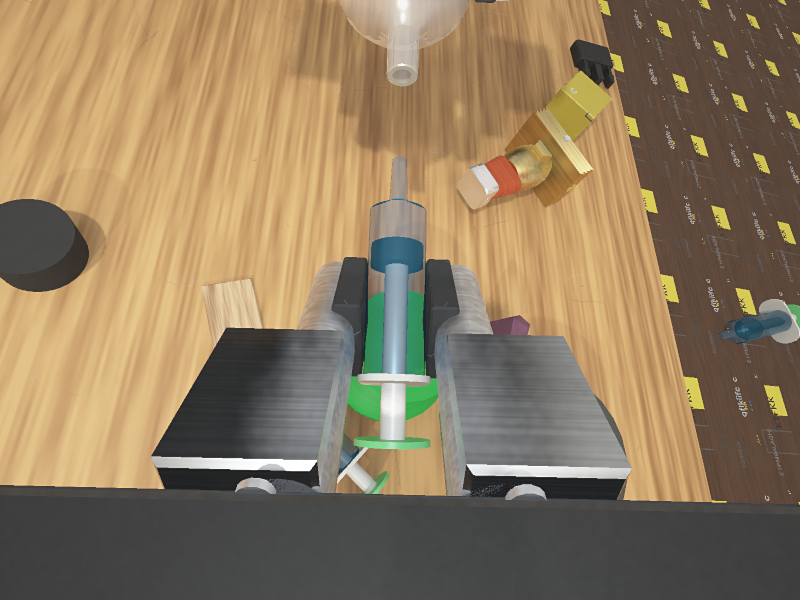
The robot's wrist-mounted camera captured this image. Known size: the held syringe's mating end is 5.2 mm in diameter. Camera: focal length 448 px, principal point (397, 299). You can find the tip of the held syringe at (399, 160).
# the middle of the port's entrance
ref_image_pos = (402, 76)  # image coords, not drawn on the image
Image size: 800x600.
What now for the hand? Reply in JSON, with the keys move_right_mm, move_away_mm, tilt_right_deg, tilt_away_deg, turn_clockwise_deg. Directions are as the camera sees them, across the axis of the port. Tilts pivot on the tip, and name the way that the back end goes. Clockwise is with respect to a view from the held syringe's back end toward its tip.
{"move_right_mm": 0.2, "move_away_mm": 0.0, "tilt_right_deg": 0, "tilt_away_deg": 0, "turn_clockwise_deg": 0}
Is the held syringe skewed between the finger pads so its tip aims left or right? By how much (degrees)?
0.1 degrees right
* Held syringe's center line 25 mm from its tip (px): (397, 242)
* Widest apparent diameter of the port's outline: 19 px
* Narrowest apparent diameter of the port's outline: 14 px
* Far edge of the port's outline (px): (402, 83)
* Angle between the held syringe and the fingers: 45.5 degrees
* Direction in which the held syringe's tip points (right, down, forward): [0.03, -0.97, 0.23]
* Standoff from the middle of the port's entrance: 28.0 mm
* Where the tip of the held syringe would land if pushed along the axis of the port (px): (401, 76)
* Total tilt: 0.3 degrees
